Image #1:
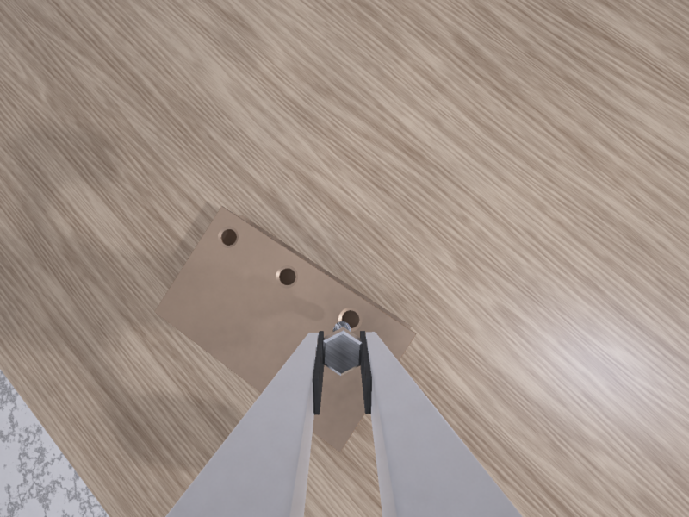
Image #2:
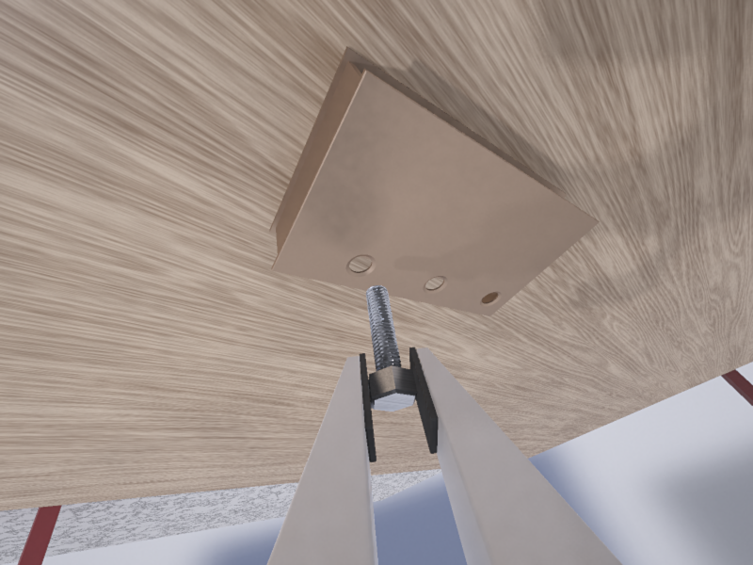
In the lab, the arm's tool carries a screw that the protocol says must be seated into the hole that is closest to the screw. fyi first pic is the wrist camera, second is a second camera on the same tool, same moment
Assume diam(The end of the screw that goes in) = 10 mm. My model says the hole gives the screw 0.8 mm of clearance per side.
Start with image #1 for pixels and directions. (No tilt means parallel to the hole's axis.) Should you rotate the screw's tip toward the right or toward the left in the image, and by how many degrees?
Toward the right, 8°

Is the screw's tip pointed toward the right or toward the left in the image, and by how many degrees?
Toward the left, 8°

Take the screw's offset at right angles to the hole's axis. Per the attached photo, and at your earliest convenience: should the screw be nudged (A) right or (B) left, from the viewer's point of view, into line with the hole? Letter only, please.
A

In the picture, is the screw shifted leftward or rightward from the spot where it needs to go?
It's shifted leftward.

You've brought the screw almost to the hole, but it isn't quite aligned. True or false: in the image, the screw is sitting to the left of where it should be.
True

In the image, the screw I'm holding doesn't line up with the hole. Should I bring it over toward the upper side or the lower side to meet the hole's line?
upper

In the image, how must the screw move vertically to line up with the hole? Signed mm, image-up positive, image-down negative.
+3 mm

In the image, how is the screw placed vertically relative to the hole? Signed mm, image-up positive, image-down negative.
-3 mm
